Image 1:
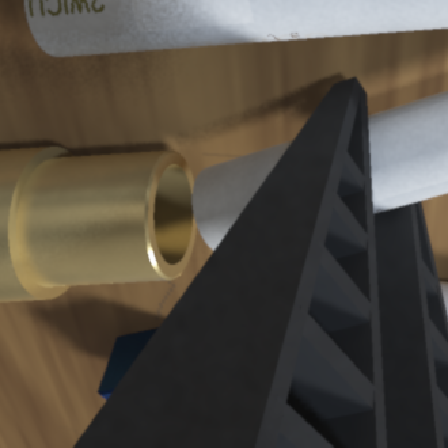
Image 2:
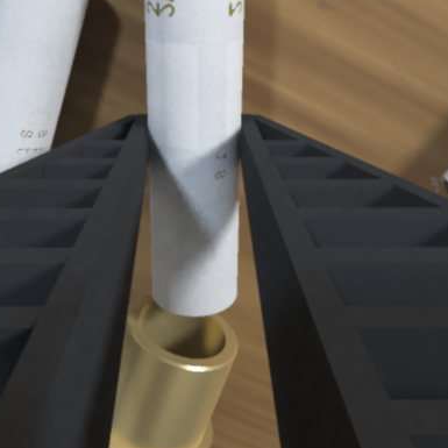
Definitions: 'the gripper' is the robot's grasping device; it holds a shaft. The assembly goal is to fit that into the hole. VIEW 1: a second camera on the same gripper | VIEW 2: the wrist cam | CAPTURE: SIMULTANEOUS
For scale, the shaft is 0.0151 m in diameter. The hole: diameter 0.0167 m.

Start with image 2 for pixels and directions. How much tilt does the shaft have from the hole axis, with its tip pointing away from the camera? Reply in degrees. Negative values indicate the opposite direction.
4

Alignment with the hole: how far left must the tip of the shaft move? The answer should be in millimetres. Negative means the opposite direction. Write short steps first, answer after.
Tip at (194, 291), hole at (182, 327)
Gap along the axis ≈ 7.9 mm
Pushed straight in, it lands at (181, 327)
Its miss has a component of 1.4 px left
Scale that way ≈ 5.47 px/mm
Offset = 1.4 / 5.47 = 0.3 mm
Answer: -0.3

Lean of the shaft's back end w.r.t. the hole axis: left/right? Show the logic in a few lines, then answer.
Tip at (194, 291)
50 mm back along its center line: (194, 8)
If it were straight, that would be at (292, 23)
The difference has a component of 96.8 px left
At about 6.51 px/mm, that's 96.8 / 6.51 = 14.9 mm
Its back end leans asin(14.9 / 50) = 17° that way, so its tip points right
Answer: left
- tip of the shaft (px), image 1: (219, 210)
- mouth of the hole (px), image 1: (174, 213)
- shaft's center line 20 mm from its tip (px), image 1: (324, 178)
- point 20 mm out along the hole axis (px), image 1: (290, 206)
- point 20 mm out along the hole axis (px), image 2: (217, 234)
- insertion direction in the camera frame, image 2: [-0.30, 0.90, 0.33]
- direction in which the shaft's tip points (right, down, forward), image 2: [0.00, 0.94, 0.34]
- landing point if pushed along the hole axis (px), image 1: (174, 212)

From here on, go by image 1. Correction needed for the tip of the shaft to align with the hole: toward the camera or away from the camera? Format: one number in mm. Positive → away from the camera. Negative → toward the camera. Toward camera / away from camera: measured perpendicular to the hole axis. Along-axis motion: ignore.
0.2
